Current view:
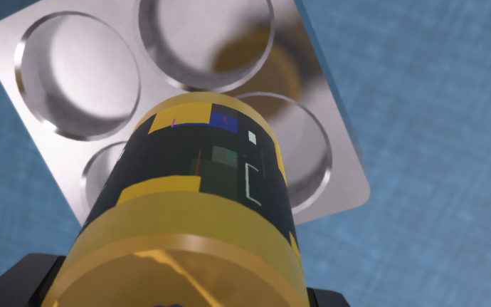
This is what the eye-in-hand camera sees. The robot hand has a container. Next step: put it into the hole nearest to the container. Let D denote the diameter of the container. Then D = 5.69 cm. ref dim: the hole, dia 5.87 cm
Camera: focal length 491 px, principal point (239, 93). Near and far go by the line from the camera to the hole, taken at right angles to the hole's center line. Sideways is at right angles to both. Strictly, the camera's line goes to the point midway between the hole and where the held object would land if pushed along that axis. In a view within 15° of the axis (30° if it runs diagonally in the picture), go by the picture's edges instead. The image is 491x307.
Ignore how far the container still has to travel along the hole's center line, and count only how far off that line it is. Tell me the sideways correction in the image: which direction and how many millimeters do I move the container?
Right, 21.2 mm

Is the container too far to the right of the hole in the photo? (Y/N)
N

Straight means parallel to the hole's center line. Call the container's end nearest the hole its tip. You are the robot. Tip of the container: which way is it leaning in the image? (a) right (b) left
b

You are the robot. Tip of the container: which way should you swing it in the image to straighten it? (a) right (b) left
a

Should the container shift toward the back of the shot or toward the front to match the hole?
Toward the back

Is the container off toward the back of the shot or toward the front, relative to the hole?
Toward the front
